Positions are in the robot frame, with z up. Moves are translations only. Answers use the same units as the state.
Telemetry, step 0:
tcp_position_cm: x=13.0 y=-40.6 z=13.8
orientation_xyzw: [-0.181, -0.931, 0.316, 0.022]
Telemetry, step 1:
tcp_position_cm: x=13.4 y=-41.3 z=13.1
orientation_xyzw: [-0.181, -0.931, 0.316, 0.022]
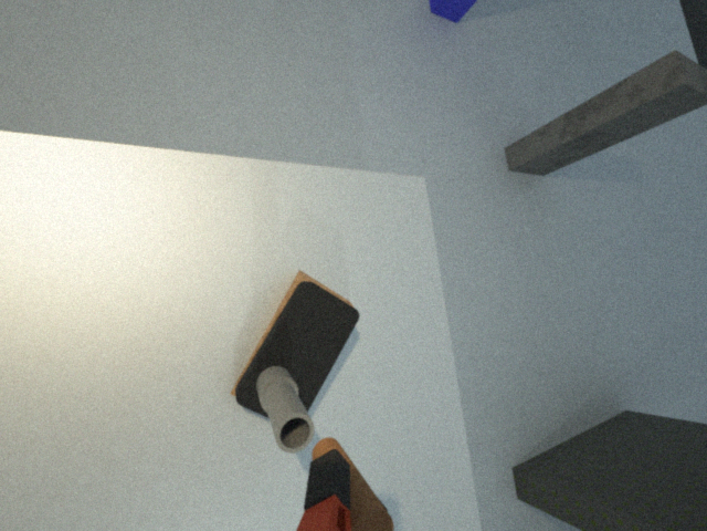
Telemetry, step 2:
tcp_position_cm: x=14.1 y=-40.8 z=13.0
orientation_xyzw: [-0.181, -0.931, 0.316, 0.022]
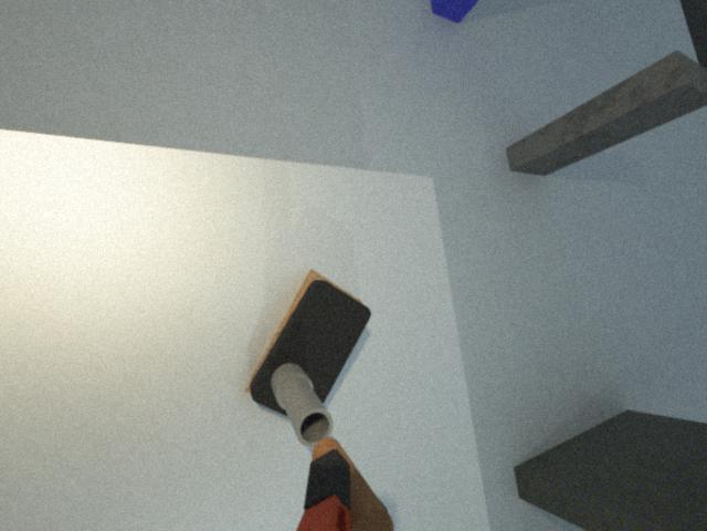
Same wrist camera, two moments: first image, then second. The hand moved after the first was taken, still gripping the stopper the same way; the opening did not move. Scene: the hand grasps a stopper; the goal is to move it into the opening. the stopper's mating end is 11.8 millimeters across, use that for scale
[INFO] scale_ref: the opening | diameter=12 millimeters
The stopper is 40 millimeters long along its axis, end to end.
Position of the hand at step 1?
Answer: x=13.4 y=-41.3 z=13.1
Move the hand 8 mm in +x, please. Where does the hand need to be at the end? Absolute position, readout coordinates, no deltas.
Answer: x=14.9 y=-40.8 z=13.0
